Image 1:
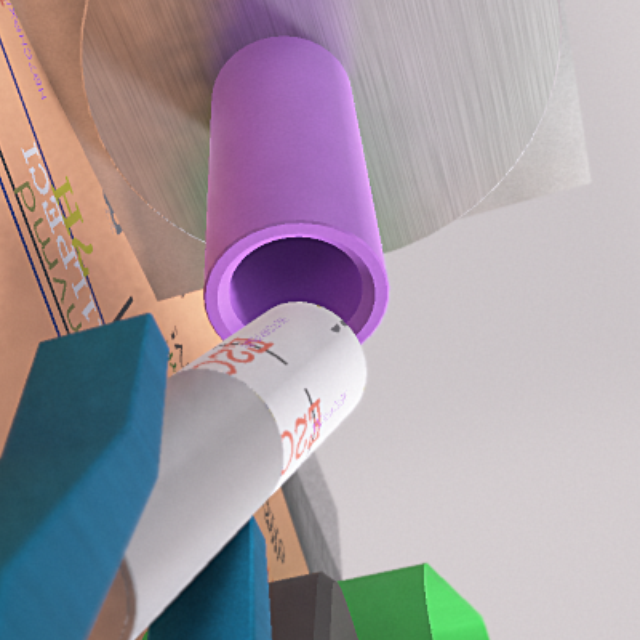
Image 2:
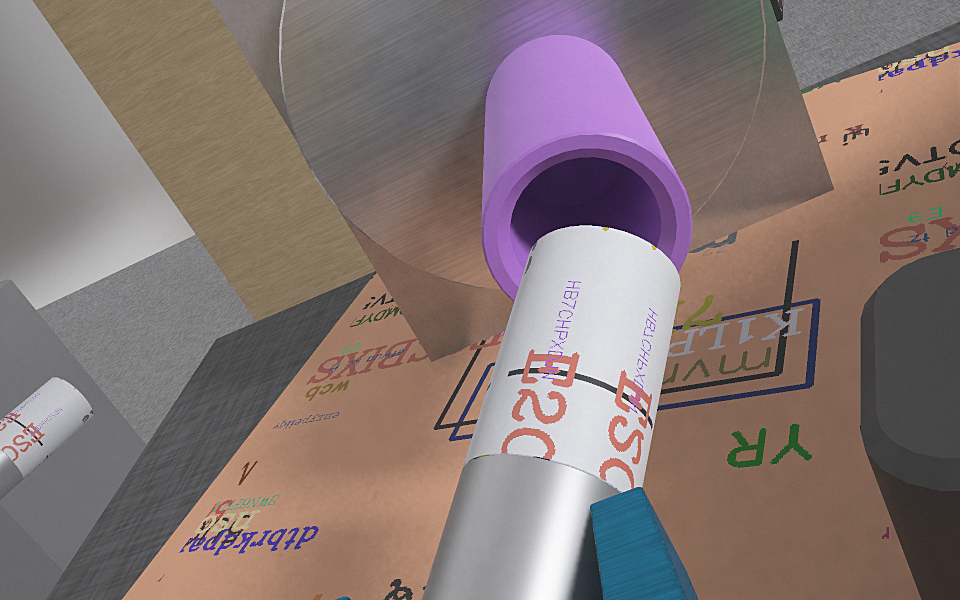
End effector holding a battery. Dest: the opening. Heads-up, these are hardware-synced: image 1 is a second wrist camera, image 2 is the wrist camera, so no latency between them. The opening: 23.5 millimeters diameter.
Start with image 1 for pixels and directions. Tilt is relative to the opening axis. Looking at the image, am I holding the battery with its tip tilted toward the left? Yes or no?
No
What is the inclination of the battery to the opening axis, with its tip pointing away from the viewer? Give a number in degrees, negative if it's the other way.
23
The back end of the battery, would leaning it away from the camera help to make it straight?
Yes
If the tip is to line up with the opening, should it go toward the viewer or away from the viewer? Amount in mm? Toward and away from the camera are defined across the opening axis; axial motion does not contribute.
toward, 1.0 mm
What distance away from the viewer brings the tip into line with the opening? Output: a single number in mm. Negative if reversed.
-1.0
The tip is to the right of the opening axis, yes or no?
yes
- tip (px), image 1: (305, 363)
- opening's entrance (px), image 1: (296, 299)
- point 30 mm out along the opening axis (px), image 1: (305, 421)
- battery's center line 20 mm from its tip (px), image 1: (253, 407)
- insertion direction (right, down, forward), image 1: [0.00, -0.61, 0.79]
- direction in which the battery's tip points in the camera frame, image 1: [0.43, -0.26, 0.86]
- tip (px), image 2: (603, 273)
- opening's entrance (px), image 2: (586, 234)
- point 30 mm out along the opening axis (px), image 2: (608, 330)
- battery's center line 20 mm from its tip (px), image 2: (571, 399)
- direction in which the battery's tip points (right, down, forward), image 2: [0.27, -0.80, 0.53]
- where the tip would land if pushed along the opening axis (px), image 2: (592, 229)
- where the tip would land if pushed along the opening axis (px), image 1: (300, 303)
